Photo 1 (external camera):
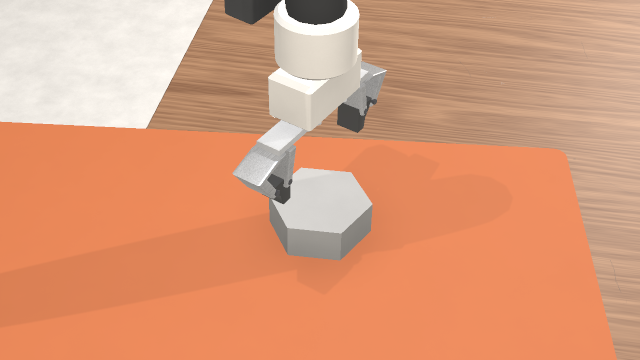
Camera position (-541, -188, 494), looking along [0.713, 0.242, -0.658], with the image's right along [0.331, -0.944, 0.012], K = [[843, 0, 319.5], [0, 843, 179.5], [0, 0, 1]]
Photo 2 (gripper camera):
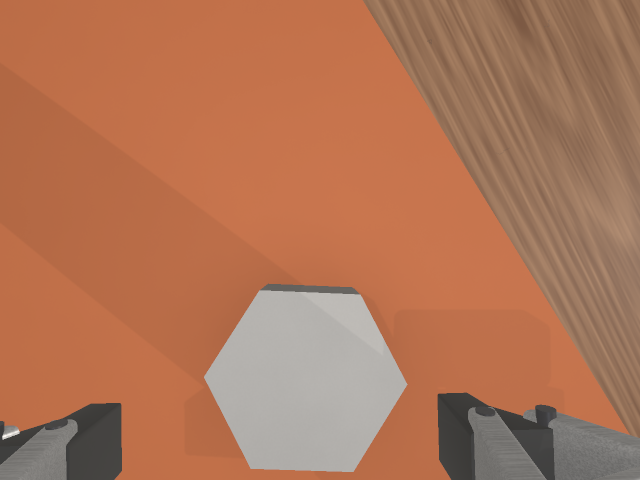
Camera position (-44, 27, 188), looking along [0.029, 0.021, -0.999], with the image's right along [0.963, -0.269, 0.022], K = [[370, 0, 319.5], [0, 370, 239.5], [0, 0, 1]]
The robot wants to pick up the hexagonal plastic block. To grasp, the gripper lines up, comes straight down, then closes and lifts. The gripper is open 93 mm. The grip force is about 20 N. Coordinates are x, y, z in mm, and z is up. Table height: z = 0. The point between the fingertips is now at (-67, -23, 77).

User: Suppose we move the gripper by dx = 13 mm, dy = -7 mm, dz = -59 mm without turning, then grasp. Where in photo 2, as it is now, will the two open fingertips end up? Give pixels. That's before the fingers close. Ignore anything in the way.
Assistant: (220, 379) and (425, 373)

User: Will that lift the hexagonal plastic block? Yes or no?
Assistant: No
